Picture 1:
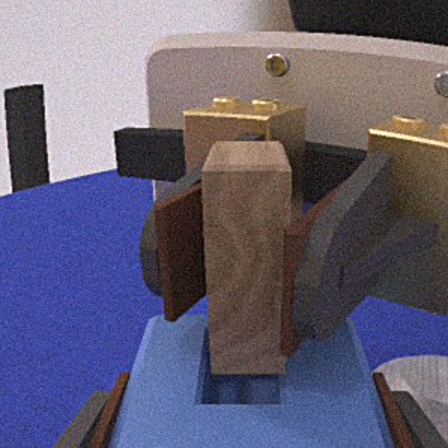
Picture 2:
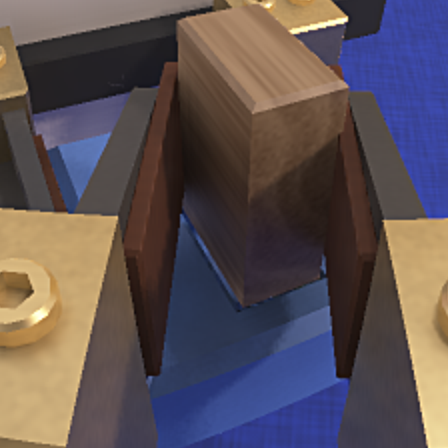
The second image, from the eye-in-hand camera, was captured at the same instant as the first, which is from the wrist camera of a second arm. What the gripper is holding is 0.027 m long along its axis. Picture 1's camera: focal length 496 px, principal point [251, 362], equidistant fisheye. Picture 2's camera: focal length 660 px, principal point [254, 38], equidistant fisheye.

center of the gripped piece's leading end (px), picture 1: [248, 342]
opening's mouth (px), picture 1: [241, 360]
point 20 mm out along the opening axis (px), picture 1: [240, 222]
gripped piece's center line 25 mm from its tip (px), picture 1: [247, 163]
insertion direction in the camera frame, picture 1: [0.00, 0.82, 0.58]
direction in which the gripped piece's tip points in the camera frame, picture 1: [0.00, 0.82, 0.57]
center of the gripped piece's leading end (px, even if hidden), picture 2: [247, 245]
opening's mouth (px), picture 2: [245, 239]
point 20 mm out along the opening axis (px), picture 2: [250, 103]
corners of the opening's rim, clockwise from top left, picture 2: [179, 205], [251, 184], [319, 275], [239, 305]
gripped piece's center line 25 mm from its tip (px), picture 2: [256, 60]
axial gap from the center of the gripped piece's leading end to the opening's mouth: 1.6 mm
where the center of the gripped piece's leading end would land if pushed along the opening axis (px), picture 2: [247, 254]
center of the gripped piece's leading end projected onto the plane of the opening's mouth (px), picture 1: [248, 351]
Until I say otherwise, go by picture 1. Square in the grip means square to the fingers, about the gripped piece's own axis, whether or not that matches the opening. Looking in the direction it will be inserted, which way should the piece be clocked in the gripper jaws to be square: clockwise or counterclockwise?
Clockwise
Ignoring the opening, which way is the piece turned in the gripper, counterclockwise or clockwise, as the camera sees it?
It's turned counterclockwise in the gripper.
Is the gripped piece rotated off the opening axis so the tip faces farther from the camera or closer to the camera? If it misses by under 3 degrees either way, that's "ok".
ok
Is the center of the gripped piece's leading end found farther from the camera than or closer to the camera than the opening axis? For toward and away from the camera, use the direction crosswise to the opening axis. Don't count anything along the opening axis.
farther
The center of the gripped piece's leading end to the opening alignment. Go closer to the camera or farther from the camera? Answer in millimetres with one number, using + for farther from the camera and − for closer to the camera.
-2.2
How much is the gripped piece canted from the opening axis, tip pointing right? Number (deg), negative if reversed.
0
